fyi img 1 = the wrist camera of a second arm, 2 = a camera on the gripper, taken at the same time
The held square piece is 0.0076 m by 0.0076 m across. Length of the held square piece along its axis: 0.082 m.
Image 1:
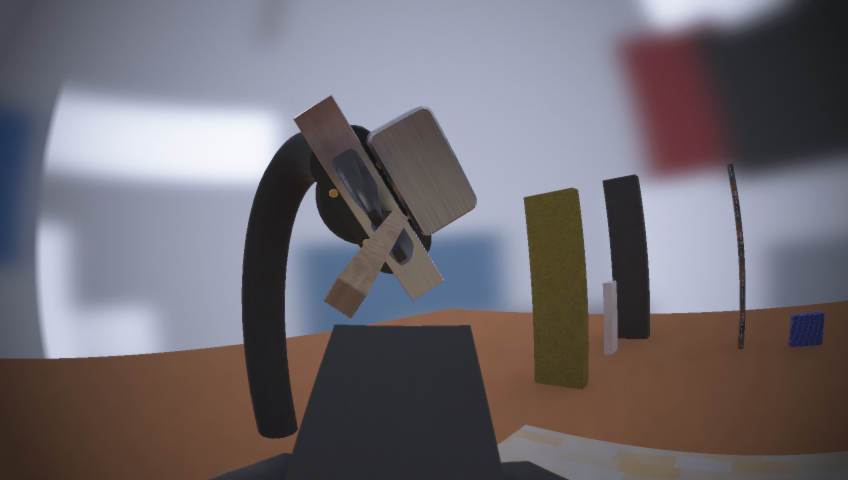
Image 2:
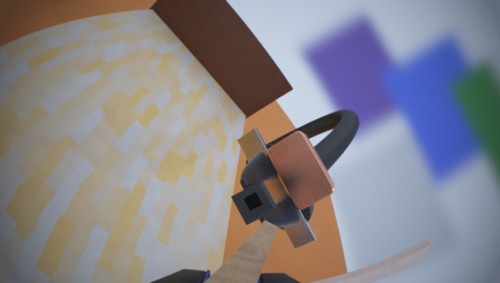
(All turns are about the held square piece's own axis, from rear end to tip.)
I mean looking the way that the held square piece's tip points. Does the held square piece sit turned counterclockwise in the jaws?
No

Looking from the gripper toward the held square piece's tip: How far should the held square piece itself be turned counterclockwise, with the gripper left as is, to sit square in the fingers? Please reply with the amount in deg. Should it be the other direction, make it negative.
28

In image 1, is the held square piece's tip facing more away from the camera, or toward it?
Toward

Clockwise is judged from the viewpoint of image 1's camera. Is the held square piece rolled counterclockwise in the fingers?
Yes

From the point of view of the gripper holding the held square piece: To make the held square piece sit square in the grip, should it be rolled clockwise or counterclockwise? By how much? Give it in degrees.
28 deg counterclockwise
